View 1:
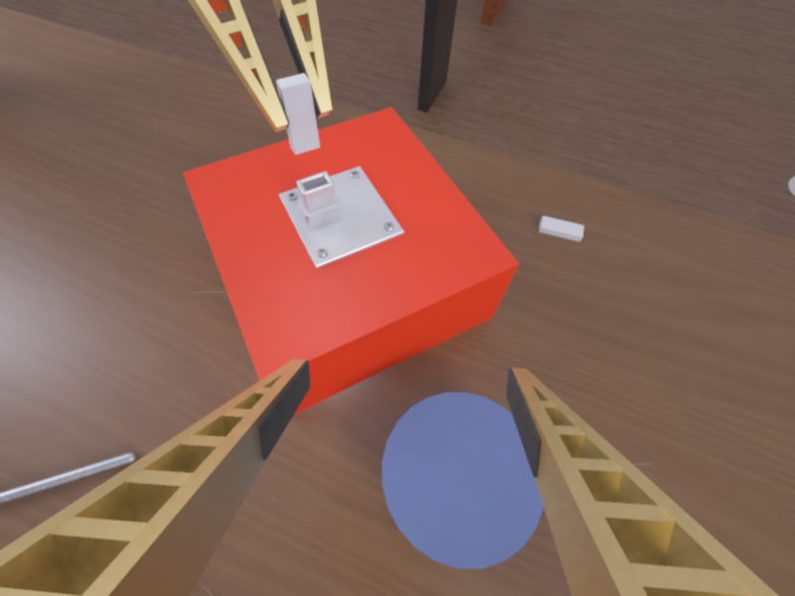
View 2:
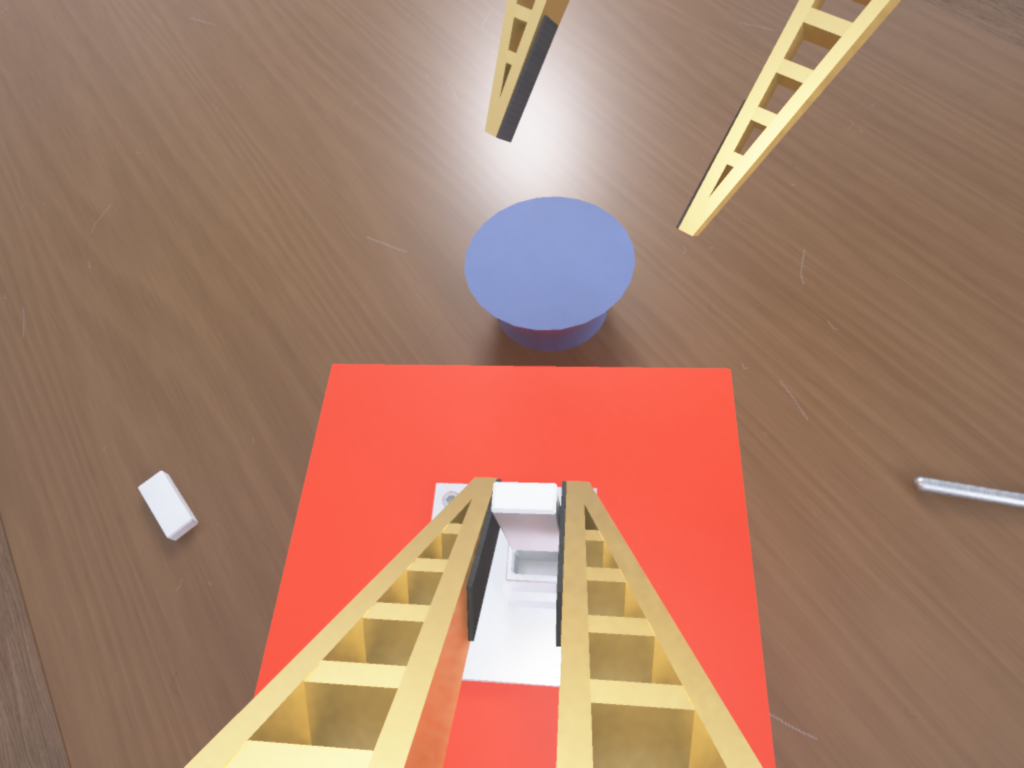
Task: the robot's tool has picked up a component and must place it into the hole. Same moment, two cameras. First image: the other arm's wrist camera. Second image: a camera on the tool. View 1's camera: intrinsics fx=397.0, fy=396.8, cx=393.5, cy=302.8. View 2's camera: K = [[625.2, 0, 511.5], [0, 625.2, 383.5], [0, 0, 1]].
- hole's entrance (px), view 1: (315,182)
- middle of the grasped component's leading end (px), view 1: (305,148)
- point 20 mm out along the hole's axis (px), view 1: (307,144)
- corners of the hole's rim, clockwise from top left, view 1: (301,181), (324,174), (329,182), (305,190)
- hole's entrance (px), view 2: (537,562)
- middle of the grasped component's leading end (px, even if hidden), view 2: (537,538)
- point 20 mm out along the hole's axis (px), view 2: (532,539)
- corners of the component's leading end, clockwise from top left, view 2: (515,527), (562,529), (561,549), (513,548)
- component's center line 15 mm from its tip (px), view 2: (531,518)
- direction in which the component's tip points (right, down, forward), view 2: [0.12, 0.46, 0.88]
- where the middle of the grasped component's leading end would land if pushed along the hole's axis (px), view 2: (542,560)
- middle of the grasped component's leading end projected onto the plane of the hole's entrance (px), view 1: (313,183)
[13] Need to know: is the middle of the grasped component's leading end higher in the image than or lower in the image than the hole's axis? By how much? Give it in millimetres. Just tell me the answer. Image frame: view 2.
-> higher, 0.4 mm
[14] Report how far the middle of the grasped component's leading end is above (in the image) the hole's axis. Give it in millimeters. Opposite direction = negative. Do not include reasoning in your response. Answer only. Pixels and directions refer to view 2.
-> 0.4
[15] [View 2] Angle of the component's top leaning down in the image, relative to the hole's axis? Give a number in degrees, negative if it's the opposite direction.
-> 1
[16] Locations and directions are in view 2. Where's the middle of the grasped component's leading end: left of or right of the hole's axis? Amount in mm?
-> right, 1.1 mm
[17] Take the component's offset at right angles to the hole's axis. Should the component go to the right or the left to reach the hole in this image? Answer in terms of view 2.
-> The left
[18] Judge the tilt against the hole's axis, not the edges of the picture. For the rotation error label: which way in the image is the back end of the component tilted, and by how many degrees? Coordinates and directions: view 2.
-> Left, 2°
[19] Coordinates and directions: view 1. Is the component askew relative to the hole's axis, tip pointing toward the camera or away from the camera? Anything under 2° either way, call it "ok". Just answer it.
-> ok
